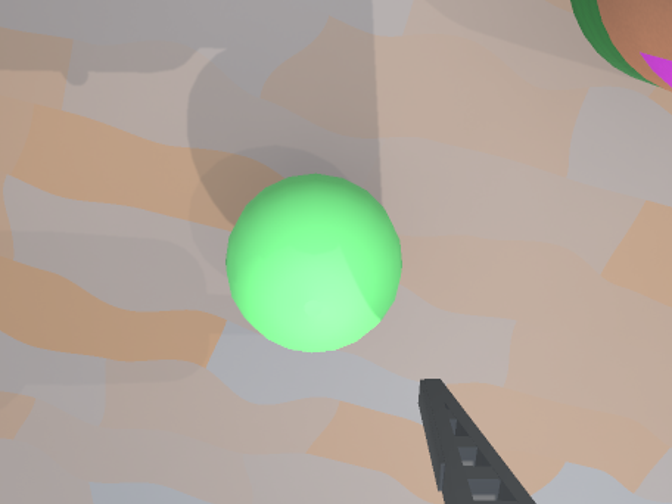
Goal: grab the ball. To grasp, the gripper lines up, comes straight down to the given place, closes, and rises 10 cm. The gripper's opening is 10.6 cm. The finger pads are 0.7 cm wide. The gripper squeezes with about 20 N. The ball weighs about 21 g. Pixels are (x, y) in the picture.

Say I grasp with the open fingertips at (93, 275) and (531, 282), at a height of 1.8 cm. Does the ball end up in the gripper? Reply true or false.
true
